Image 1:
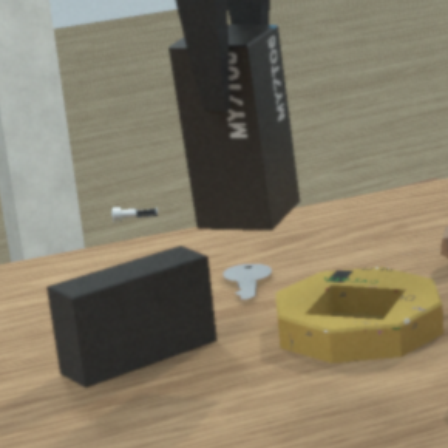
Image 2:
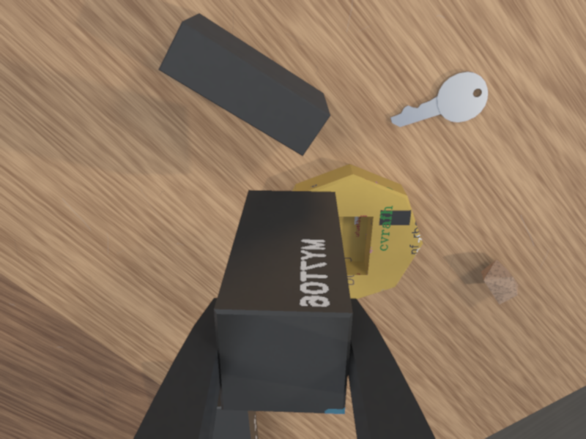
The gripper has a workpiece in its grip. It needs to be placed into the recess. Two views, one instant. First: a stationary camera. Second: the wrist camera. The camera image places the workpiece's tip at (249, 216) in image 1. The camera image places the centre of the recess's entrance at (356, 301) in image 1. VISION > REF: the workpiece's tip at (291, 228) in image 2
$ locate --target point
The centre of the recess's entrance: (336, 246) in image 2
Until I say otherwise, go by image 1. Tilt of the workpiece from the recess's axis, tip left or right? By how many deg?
right, 2.5°

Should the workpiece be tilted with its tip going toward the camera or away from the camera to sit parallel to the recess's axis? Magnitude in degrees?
toward, 1.4°

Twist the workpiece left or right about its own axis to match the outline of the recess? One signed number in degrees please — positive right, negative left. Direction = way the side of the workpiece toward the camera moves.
0.0

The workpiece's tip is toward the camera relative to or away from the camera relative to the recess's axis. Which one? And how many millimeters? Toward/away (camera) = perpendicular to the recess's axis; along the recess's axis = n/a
toward, 8.9 mm

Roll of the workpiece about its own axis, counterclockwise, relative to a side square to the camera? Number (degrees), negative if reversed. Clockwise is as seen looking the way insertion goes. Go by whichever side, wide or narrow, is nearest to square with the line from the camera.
-24.1
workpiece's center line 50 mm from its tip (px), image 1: (232, 93)
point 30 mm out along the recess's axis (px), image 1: (351, 233)
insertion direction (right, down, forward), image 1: [0.03, 0.91, 0.41]
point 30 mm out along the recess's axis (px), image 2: (342, 282)
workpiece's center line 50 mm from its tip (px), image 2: (286, 309)
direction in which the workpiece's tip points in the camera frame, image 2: [0.04, -0.42, 0.90]
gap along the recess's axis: 43.0 mm
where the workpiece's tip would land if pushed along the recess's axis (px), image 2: (290, 183)
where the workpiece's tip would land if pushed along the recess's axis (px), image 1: (259, 317)
